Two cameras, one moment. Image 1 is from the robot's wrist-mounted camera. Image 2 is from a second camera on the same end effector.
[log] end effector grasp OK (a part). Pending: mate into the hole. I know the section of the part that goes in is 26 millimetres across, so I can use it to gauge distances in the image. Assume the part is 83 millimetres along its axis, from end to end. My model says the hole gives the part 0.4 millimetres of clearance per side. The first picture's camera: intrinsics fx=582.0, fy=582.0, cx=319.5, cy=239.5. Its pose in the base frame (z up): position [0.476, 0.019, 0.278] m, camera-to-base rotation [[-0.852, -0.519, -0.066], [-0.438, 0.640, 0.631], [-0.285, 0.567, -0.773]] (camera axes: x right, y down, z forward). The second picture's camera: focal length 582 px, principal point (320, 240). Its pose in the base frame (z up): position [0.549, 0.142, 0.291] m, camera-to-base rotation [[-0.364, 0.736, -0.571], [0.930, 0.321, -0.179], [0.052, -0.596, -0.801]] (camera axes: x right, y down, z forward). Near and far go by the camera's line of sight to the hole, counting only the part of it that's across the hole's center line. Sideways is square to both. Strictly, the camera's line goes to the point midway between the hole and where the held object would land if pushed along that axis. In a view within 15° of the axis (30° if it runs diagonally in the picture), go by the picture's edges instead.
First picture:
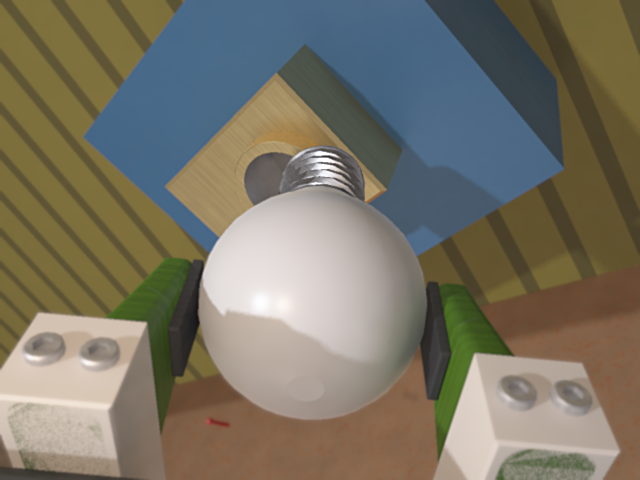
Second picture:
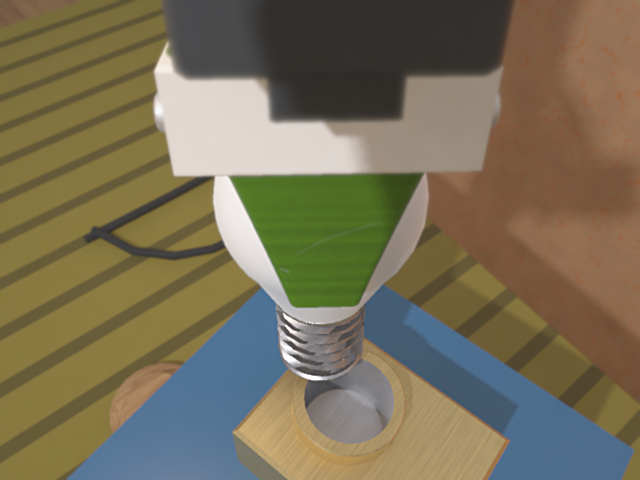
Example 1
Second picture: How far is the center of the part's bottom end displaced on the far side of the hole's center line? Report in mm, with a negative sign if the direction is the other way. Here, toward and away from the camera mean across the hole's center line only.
12
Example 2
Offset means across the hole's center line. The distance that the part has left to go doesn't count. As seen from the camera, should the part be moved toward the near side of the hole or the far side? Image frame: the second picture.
near
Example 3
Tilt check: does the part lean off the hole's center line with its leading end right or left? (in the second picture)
right
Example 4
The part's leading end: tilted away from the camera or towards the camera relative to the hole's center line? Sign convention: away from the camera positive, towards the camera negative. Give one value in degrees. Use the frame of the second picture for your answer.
-12.9
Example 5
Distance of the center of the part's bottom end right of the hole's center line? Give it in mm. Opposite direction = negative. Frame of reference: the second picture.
-11
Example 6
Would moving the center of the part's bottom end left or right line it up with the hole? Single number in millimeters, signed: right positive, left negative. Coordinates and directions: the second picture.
11
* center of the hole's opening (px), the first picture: (282, 189)
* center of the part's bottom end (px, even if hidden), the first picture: (323, 181)
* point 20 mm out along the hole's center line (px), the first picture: (259, 222)
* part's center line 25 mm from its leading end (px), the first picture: (319, 225)
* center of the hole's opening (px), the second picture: (349, 398)
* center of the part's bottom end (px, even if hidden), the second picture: (320, 349)
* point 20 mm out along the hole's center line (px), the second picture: (356, 369)
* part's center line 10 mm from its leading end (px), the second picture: (320, 327)
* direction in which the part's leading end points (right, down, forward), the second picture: [0.00, 0.77, 0.64]
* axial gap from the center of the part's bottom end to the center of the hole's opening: 3 mm
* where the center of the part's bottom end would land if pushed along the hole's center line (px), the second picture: (320, 353)
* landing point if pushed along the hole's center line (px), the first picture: (326, 176)
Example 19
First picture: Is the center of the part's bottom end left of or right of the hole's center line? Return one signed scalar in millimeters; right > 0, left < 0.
10
